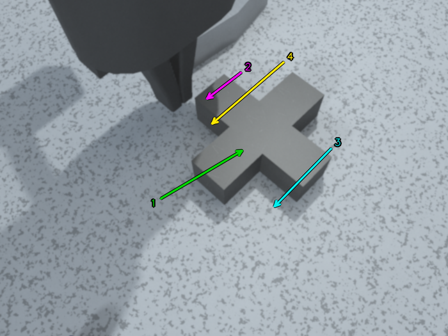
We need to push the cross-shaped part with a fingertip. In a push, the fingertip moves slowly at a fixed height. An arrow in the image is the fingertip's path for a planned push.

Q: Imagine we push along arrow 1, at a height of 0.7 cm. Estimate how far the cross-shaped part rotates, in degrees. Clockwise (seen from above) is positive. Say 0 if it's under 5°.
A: 0
